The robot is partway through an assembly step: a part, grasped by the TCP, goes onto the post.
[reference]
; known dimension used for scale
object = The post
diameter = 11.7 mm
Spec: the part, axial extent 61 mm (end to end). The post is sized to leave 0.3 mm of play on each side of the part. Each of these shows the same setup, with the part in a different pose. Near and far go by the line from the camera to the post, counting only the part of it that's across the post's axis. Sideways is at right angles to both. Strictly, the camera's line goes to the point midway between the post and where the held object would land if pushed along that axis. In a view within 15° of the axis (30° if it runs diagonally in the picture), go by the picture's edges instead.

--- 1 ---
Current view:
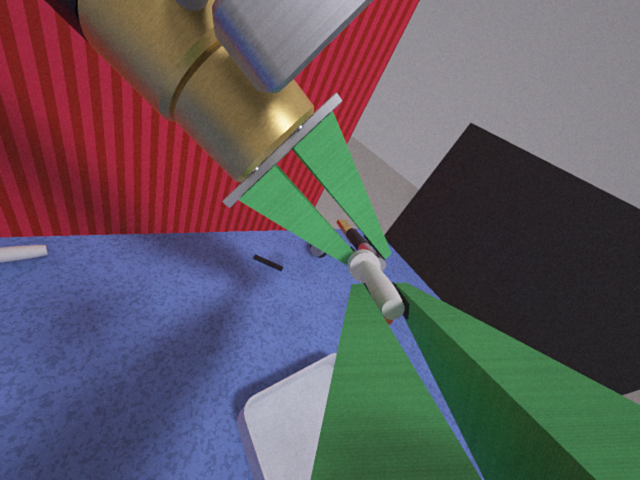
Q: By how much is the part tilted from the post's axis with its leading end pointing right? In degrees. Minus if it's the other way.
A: 0
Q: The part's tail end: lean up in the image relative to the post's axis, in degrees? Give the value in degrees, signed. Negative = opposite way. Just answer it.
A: 0

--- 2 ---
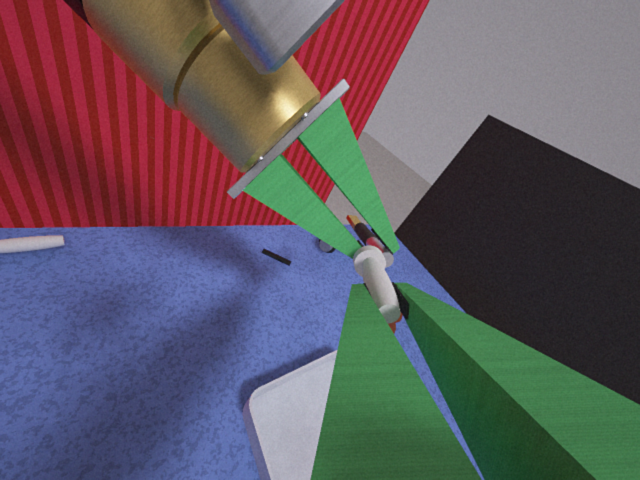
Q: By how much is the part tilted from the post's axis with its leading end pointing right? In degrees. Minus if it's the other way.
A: +3
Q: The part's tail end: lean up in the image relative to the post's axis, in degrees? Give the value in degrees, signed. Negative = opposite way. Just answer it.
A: -4

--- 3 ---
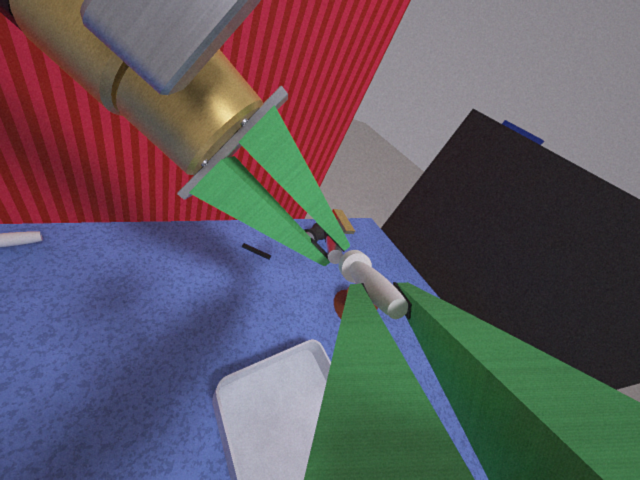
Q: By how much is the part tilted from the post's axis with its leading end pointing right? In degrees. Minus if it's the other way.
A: -12

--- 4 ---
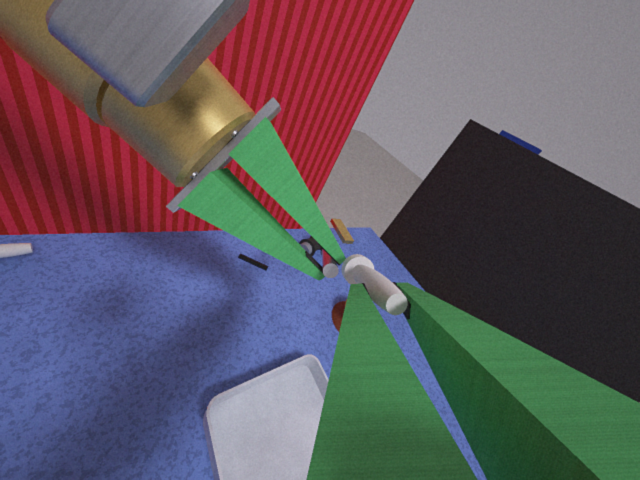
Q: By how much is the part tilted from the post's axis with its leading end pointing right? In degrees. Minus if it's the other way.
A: -10
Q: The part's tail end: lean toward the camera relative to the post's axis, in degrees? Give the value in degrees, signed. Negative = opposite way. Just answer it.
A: +4

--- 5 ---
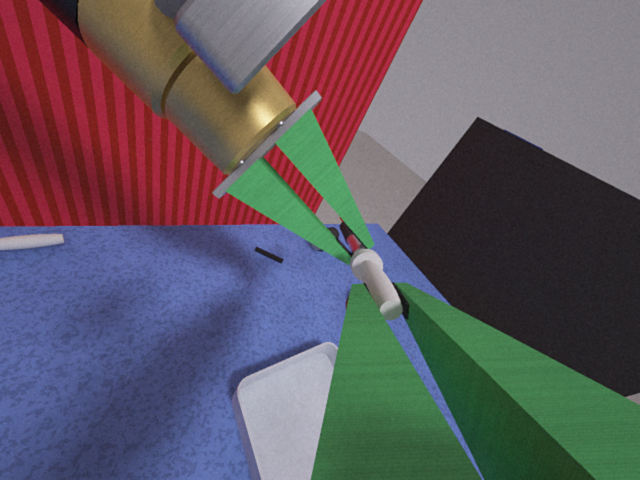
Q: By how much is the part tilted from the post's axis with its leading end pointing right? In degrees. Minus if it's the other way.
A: 0
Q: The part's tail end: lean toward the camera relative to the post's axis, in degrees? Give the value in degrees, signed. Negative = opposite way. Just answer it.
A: 0

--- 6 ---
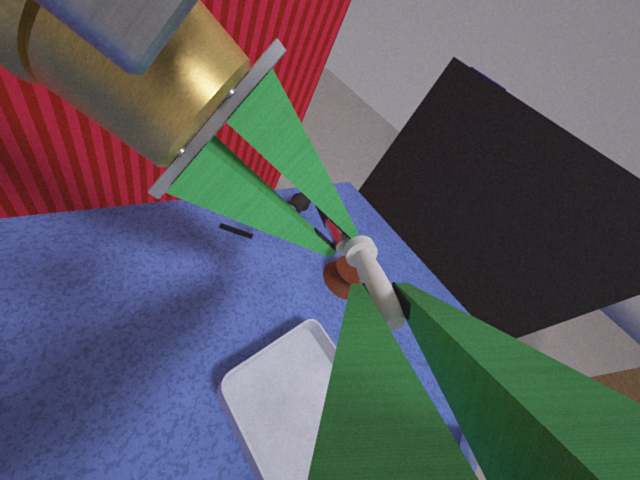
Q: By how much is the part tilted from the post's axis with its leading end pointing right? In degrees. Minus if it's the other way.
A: +4
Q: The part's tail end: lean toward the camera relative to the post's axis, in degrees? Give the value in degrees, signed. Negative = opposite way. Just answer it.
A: -7

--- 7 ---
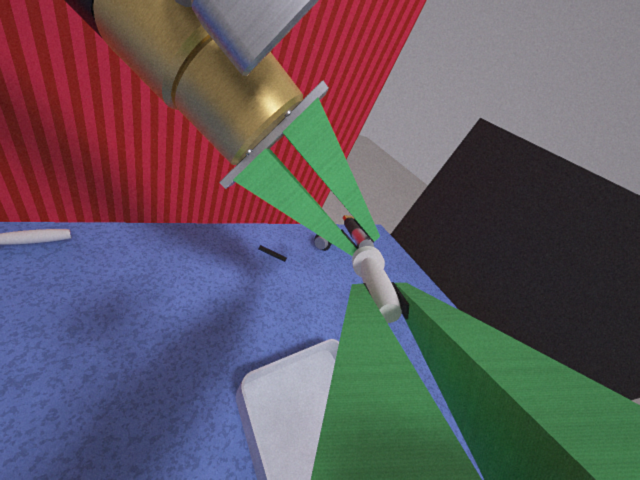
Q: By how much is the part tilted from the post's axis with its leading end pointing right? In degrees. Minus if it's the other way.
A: +1
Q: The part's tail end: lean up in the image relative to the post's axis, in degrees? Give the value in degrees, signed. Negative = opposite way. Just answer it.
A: -5

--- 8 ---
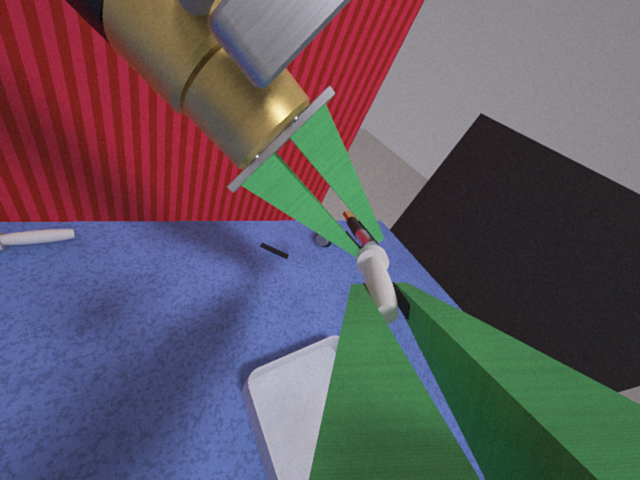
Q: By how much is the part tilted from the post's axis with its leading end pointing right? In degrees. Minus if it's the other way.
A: +6
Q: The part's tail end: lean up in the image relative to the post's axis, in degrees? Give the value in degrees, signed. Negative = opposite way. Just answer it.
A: -5
